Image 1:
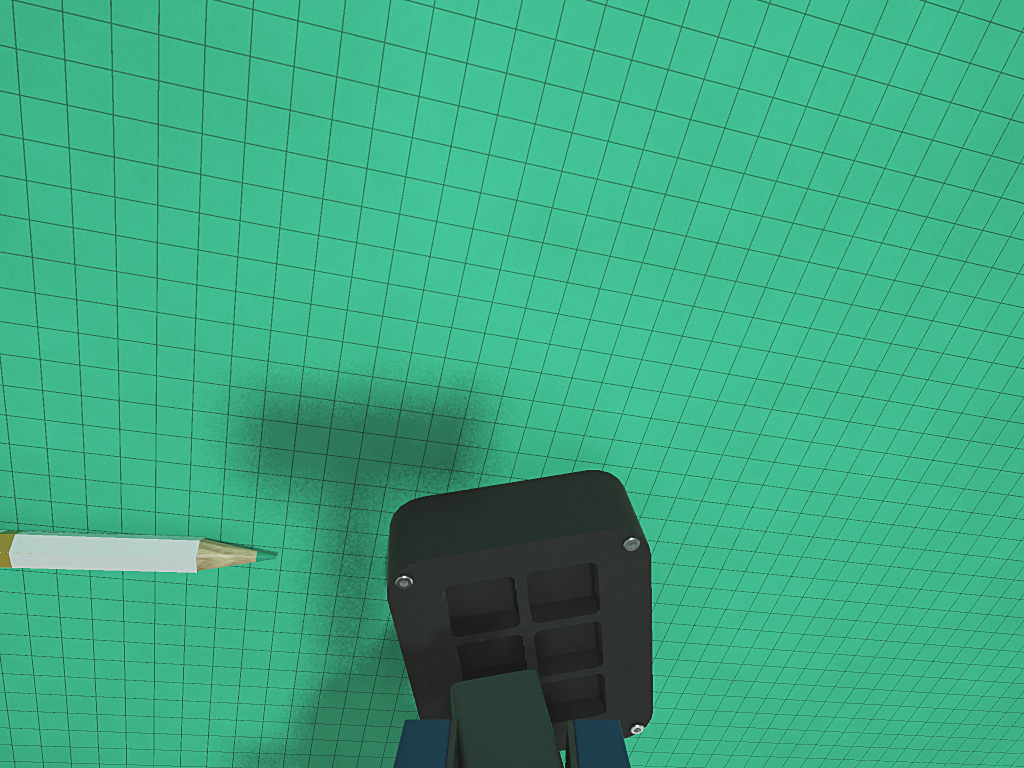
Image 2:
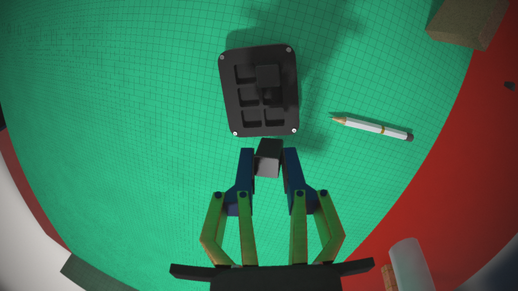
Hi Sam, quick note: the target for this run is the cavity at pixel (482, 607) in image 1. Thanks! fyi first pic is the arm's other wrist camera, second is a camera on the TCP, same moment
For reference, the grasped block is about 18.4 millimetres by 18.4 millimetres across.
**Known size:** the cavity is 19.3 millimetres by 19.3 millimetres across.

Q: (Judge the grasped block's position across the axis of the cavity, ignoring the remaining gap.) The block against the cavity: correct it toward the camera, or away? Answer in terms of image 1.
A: away
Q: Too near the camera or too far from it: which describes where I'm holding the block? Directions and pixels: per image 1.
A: Too near the camera.
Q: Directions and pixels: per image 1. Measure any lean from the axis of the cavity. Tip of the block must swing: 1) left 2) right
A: 2
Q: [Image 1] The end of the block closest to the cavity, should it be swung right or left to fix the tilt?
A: It should be swung right.
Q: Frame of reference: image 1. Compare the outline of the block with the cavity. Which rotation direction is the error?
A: Clockwise
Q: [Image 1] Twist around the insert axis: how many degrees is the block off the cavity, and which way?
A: 6°, clockwise
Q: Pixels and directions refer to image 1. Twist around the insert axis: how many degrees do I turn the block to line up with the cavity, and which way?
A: 6°, counterclockwise
